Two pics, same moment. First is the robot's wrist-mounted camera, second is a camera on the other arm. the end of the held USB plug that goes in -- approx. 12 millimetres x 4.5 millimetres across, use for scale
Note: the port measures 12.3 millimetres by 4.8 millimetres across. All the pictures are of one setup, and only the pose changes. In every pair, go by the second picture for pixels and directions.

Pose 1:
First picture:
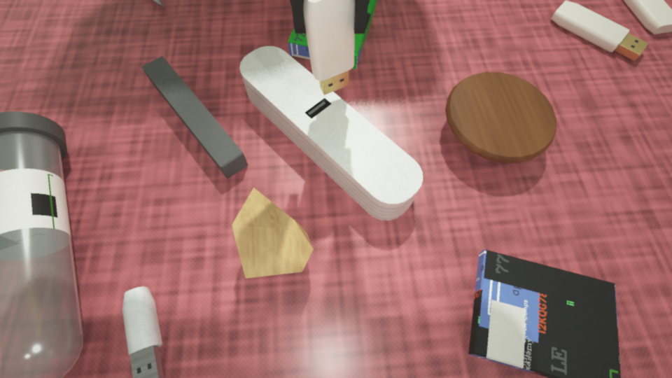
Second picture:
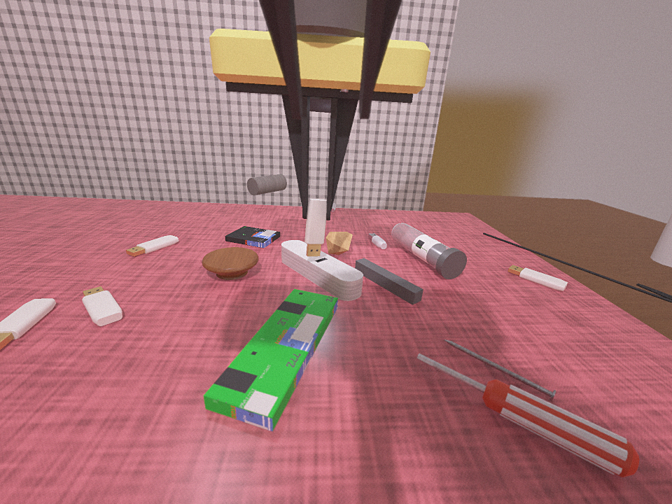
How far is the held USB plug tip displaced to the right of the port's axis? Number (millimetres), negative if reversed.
-7.7
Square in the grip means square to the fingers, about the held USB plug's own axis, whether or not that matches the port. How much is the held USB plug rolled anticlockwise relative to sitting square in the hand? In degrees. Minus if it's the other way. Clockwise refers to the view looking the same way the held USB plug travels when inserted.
24
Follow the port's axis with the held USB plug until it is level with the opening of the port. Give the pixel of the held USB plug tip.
(312, 262)
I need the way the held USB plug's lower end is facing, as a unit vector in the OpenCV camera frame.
[-0.11, 0.95, 0.29]

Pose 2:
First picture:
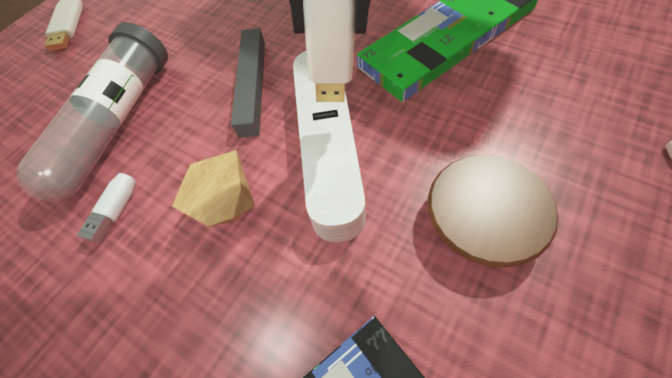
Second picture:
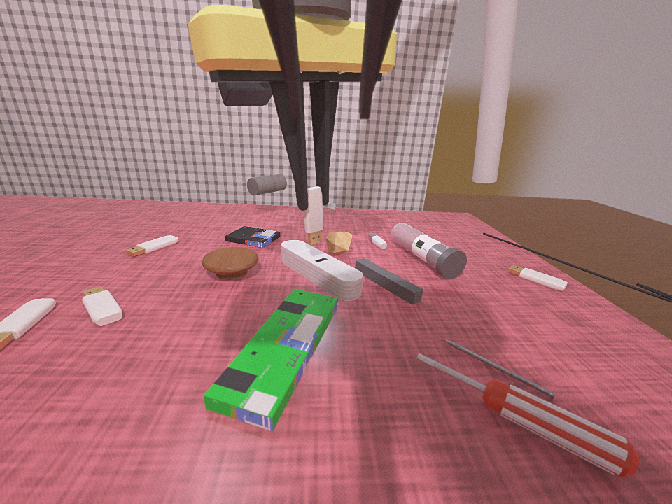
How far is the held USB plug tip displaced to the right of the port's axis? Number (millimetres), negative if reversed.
-6.3
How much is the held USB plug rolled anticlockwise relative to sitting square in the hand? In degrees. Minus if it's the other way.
0
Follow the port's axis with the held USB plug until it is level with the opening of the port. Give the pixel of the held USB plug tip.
(314, 258)
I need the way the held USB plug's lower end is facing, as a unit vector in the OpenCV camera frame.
[0.02, 0.89, 0.46]

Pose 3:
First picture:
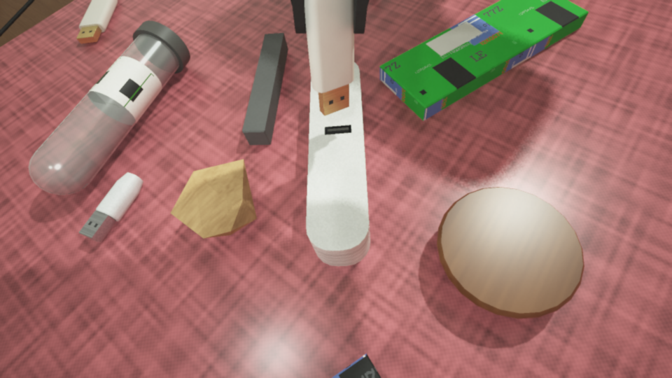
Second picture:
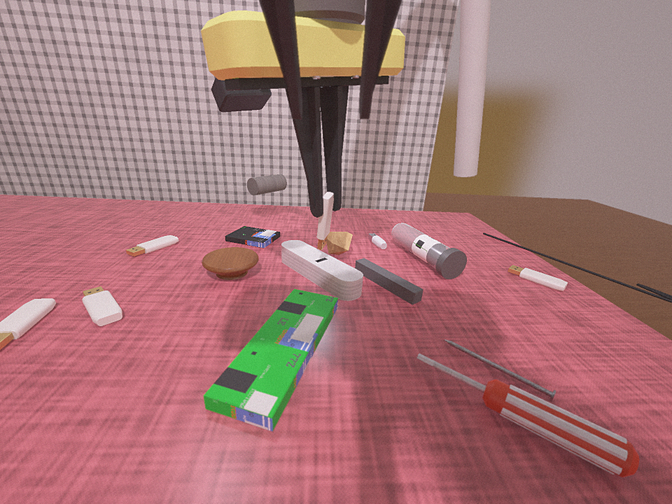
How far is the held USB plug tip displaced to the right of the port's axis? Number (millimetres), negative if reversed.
0.0
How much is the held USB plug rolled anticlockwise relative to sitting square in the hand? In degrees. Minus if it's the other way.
29
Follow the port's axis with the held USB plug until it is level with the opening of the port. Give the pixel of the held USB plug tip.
(321, 260)
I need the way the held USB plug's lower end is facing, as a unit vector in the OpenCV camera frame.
[-0.13, 0.82, 0.56]

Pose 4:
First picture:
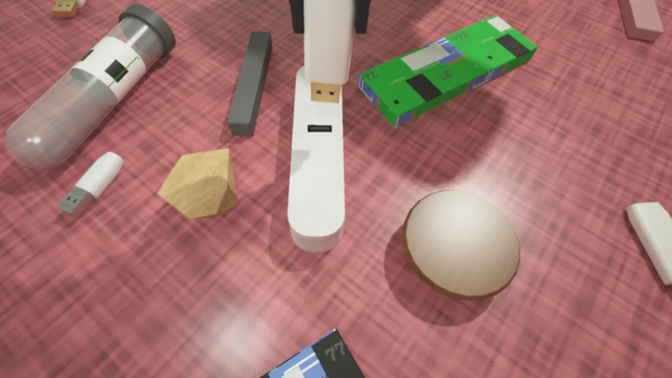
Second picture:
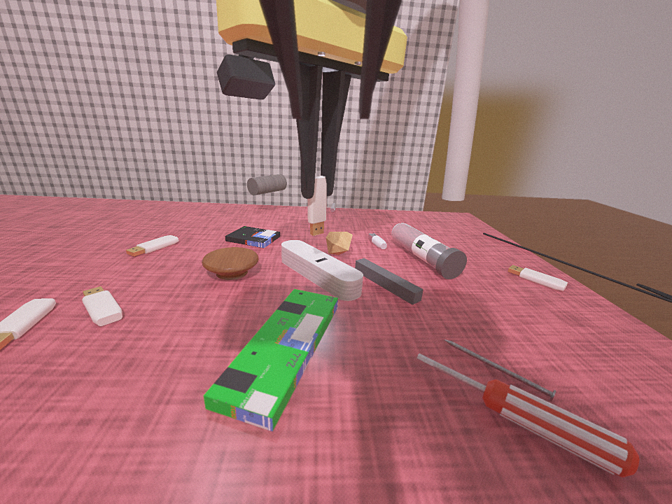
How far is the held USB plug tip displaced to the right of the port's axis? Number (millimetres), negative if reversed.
-4.7
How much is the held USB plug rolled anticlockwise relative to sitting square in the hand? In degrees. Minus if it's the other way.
-4
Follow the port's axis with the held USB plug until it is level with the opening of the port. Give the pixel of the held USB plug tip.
(316, 259)
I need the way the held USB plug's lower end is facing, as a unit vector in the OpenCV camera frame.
[-0.03, 0.91, 0.42]

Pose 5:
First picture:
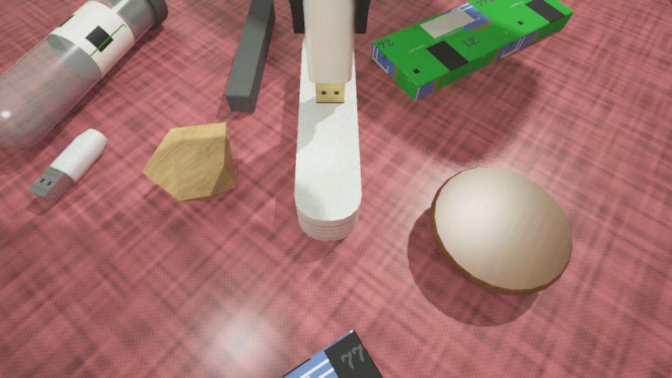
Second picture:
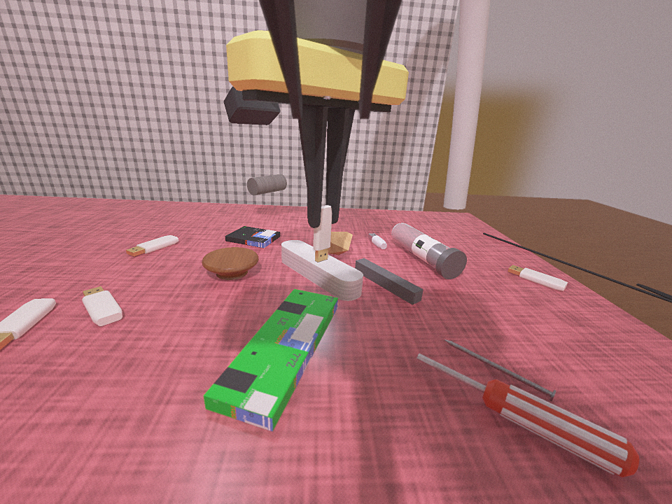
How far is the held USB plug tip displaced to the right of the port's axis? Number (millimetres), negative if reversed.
0.0
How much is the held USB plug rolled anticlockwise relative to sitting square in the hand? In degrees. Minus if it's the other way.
0
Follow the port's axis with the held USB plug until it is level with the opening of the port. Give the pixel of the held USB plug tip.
(321, 260)
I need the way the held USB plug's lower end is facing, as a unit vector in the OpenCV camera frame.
[-0.06, 0.92, 0.40]

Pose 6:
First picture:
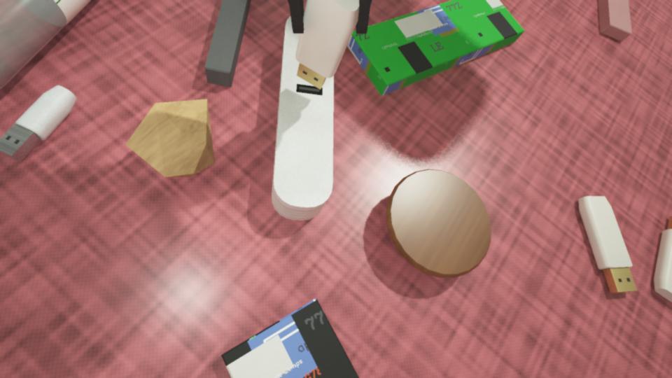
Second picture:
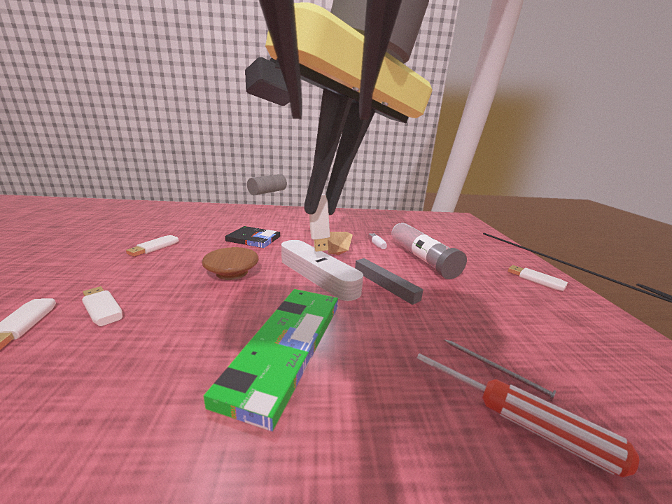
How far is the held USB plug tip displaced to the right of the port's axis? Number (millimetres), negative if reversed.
-0.1
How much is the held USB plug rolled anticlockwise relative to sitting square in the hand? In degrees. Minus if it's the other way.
-27
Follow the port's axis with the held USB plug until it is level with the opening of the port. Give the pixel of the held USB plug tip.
(321, 259)
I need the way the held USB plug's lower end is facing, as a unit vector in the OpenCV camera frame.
[0.06, 0.95, 0.31]
